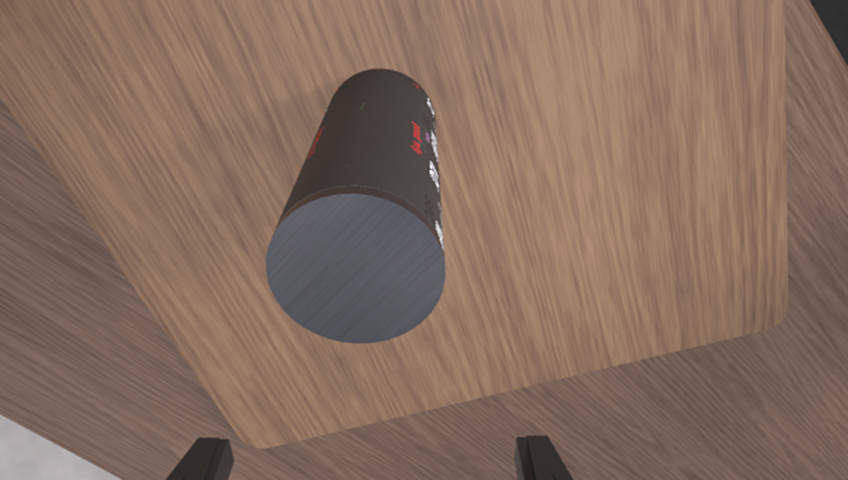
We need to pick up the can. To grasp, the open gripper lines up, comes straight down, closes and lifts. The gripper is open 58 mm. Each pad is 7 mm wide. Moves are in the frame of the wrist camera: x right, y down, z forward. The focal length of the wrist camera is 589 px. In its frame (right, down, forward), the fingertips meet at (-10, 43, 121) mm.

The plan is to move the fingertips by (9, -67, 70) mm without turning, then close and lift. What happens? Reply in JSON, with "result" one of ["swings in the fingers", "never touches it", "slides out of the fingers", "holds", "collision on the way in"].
{"result": "collision on the way in"}
